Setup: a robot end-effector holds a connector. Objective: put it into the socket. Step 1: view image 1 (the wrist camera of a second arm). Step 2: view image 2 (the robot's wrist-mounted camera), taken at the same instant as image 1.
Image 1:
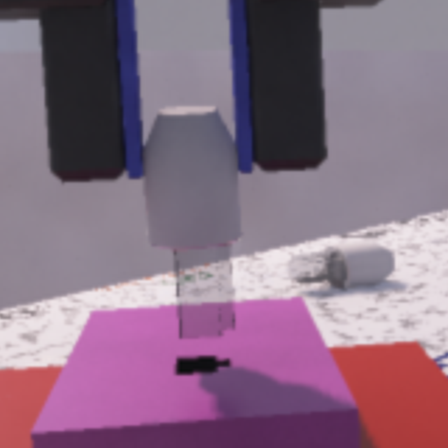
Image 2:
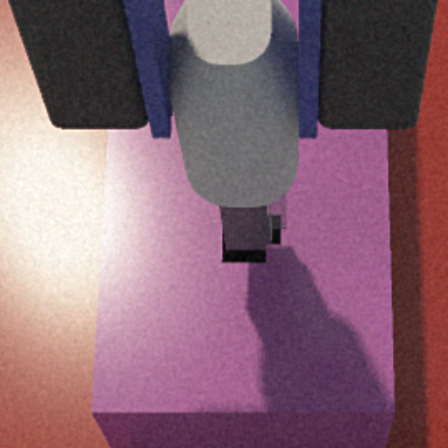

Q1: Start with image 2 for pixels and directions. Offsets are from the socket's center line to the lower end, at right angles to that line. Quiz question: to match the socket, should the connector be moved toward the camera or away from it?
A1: Away from it

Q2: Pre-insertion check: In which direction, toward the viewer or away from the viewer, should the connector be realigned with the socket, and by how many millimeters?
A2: Away from the viewer, 3 mm

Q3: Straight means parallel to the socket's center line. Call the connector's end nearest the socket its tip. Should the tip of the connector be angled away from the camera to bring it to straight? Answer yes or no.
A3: no

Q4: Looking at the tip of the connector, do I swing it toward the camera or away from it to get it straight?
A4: Toward

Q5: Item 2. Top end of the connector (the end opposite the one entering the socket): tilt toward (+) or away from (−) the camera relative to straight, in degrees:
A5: 5°

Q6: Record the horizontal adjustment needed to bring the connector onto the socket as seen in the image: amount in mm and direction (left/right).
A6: 1 mm left

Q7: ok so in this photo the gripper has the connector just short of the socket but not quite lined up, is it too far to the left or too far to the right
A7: too far to the right
